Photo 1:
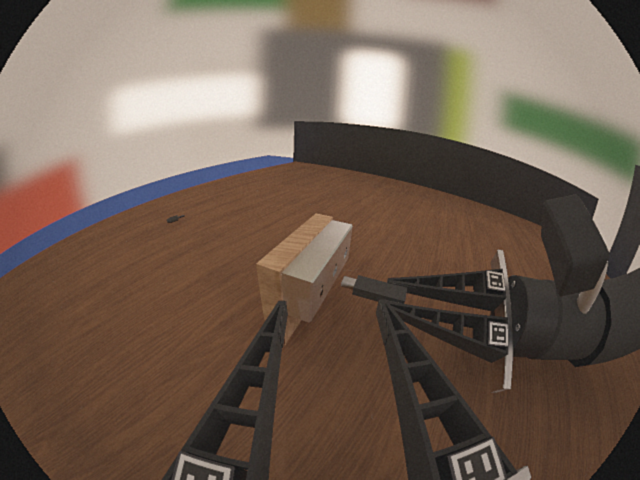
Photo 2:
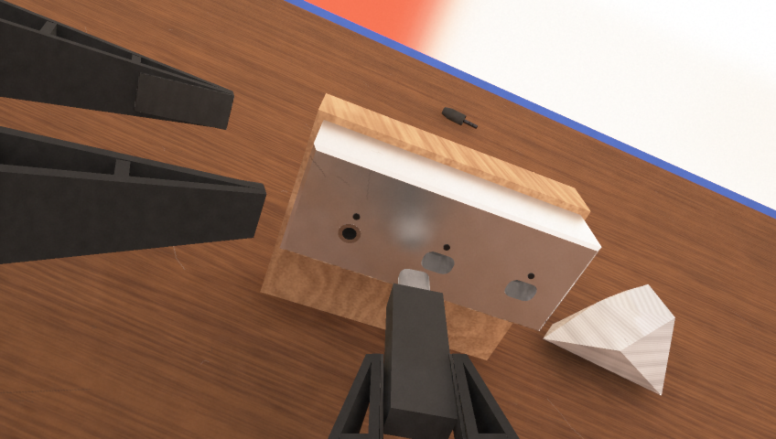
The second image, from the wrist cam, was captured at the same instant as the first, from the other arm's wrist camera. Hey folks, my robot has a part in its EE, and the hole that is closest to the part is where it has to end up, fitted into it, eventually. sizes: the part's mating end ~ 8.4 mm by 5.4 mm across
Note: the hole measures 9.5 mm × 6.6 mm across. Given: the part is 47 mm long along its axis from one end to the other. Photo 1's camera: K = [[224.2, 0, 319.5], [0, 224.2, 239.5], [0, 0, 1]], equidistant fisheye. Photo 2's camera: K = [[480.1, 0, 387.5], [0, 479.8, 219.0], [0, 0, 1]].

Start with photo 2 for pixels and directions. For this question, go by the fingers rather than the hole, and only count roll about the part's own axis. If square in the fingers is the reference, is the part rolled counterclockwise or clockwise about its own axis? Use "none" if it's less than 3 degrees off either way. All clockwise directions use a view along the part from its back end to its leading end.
Clockwise
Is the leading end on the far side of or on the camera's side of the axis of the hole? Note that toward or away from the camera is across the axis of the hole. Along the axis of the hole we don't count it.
Camera's side
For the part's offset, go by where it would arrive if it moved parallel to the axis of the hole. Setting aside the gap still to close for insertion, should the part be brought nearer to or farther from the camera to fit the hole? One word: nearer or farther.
farther
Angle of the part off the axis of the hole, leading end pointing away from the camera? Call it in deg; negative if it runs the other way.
0
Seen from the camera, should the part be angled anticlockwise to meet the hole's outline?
No
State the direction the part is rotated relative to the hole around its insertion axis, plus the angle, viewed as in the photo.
counterclockwise, 8°
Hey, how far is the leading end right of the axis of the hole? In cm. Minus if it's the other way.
-0.72
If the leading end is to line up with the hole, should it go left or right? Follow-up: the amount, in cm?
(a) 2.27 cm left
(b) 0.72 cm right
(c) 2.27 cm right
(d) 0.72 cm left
b
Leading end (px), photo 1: x=342, y=281
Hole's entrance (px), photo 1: x=335, y=271
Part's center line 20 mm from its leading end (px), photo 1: x=369, y=288
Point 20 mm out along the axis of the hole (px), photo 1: x=360, y=278
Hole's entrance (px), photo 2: x=437, y=263
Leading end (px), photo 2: x=413, y=277
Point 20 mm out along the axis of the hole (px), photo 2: x=443, y=308
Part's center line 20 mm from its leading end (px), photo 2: x=415, y=328
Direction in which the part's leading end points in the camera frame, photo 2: [0.02, -0.51, 0.86]
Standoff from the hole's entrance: 0.88 cm
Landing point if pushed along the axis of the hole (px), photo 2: x=412, y=259
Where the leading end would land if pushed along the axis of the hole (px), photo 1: x=331, y=278
